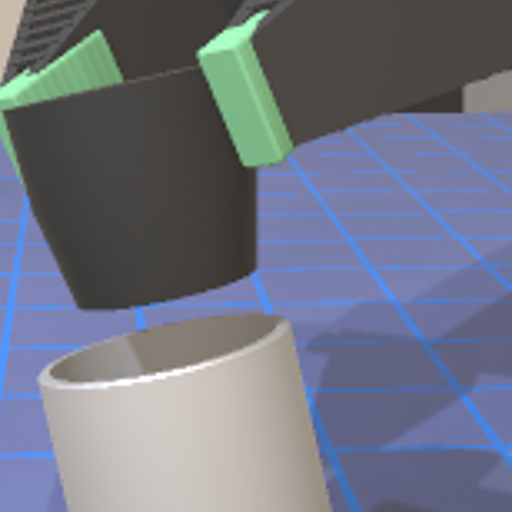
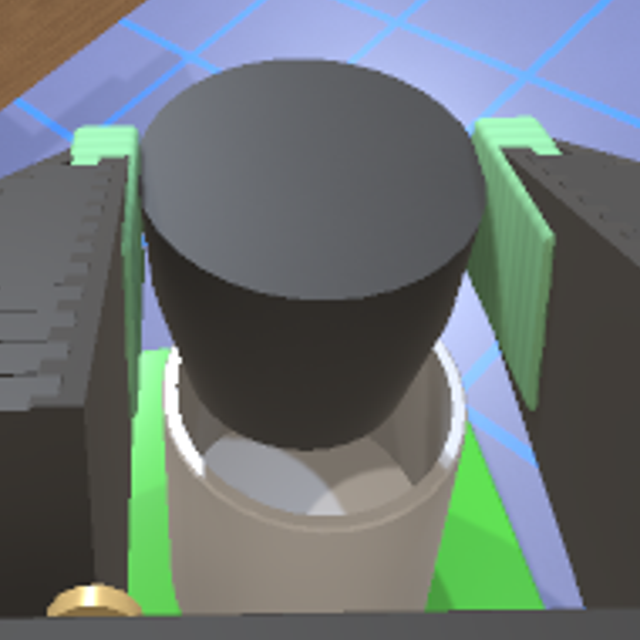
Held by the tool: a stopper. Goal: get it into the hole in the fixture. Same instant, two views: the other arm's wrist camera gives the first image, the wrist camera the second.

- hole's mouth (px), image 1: (162, 347)
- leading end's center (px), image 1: (166, 286)
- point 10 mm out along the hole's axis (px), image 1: (147, 278)
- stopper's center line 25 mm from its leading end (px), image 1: (127, 113)
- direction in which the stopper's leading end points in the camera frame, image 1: [0.22, 0.97, 0.05]
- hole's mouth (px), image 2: (312, 388)
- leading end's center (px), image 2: (296, 350)
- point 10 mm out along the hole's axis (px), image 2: (317, 334)
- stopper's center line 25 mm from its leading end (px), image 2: (306, 195)
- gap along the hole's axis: 8.4 mm
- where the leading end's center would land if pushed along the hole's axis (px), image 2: (293, 395)
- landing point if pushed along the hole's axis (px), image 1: (180, 344)

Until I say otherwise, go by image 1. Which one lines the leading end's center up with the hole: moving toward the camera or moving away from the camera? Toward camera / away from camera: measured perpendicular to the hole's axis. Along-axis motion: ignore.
away
